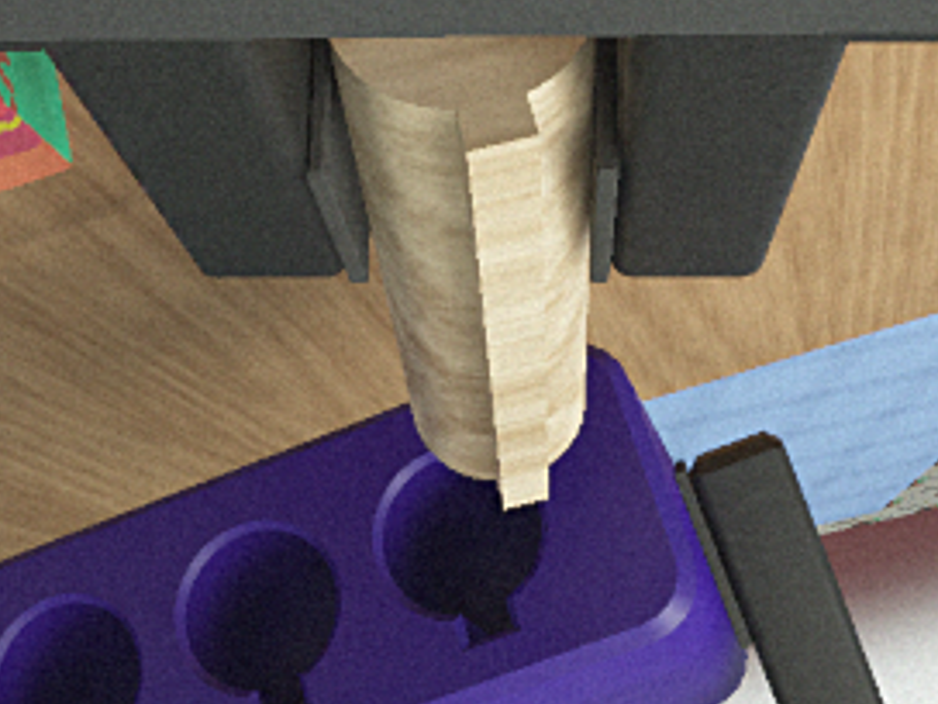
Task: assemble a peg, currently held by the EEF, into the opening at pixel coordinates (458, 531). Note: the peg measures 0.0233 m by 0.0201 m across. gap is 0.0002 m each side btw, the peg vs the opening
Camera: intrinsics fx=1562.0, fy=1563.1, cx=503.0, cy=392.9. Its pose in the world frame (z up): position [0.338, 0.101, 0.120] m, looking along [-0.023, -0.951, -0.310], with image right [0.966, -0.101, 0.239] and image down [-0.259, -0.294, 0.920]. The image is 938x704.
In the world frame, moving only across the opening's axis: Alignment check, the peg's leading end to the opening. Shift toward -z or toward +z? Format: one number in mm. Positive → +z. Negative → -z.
9
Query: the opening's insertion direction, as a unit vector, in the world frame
[0.14, -0.99, 0.08]
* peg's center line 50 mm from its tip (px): (476, 169)
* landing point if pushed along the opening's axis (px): (527, 435)
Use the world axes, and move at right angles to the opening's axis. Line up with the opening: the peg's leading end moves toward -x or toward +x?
-x
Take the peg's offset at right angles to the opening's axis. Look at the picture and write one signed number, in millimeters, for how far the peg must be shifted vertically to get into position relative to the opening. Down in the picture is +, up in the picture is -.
+12 mm
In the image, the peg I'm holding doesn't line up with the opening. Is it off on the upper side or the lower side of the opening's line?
upper
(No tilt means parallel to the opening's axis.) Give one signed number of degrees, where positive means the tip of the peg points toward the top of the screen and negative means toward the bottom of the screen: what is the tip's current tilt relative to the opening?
-4
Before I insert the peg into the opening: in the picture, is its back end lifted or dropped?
Lifted
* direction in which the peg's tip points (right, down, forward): [0.04, 0.40, 0.91]
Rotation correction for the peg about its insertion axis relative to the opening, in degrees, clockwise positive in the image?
-2
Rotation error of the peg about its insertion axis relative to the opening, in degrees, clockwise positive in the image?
+2
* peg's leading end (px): (498, 399)
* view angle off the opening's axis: 22°
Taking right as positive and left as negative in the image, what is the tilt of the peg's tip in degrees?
-13°
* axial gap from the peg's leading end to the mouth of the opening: 14 mm
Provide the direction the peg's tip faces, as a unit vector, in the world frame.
[-0.09, -0.99, 0.10]
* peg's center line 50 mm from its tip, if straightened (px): (351, 213)
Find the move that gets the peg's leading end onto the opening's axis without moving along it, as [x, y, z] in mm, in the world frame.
[-11.1, -0.8, 9.3]
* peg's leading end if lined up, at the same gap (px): (424, 500)
